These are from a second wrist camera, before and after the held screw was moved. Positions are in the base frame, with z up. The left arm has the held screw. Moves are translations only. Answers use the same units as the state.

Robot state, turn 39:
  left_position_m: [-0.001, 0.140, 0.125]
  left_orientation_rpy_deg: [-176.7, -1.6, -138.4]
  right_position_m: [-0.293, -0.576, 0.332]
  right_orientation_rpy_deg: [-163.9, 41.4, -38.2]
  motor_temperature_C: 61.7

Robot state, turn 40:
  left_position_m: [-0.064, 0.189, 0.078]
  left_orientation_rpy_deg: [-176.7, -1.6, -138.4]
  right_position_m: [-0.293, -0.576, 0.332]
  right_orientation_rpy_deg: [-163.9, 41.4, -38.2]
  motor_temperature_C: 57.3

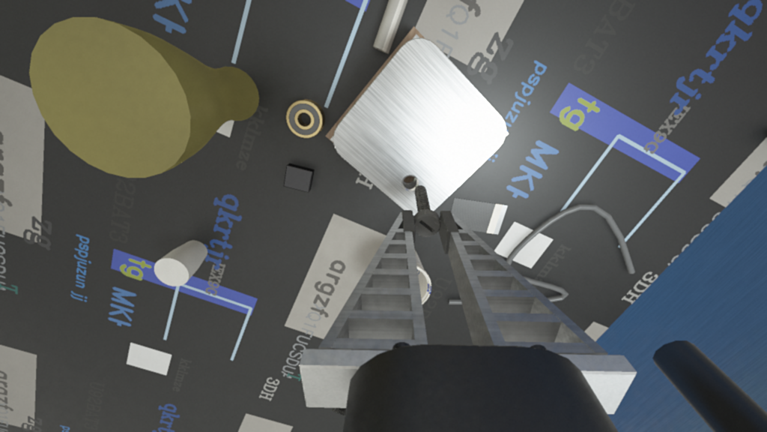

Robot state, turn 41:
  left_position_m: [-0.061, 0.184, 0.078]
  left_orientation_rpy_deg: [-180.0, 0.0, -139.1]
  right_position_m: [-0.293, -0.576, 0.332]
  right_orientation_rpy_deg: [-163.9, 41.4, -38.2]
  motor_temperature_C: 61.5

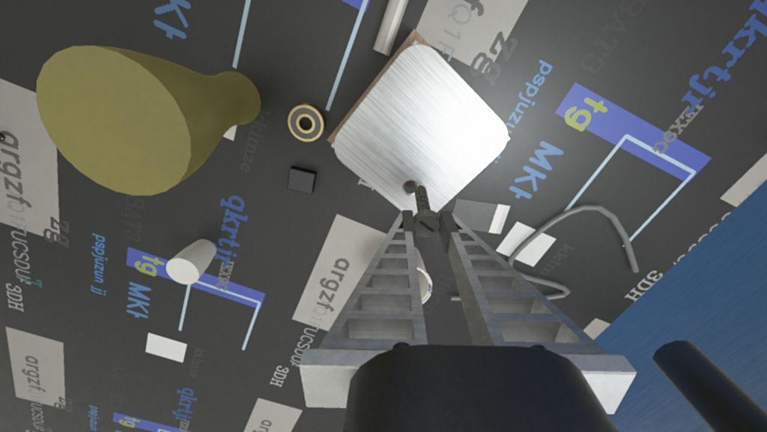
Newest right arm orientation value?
[-163.9, 41.4, -38.2]
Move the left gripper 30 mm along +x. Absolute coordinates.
[-0.031, 0.184, 0.078]
